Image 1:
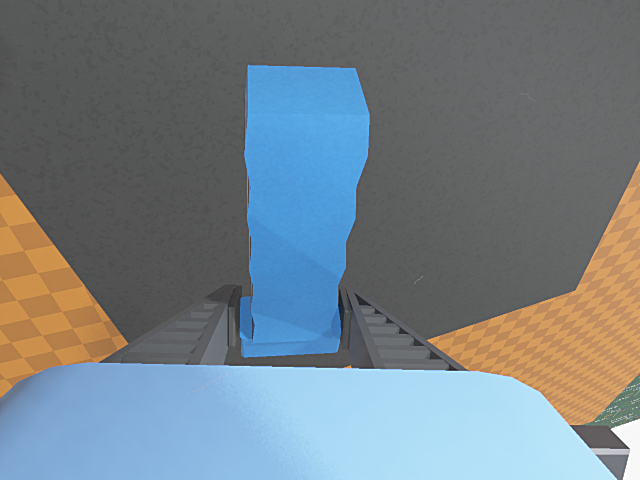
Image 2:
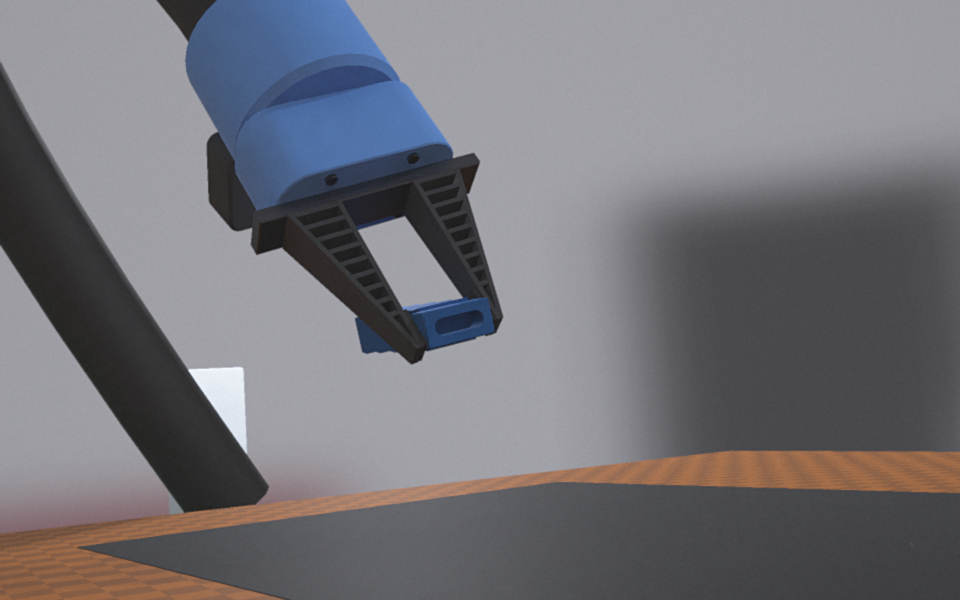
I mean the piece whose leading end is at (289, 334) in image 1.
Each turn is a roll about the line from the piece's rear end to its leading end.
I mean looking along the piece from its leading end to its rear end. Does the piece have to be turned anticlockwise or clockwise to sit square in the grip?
Anticlockwise
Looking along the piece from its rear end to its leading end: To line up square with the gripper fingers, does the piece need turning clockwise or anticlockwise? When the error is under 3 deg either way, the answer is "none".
Clockwise
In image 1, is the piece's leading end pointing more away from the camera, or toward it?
Away
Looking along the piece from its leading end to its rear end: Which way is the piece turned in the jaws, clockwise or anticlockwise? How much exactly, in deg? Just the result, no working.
Clockwise, 5 deg
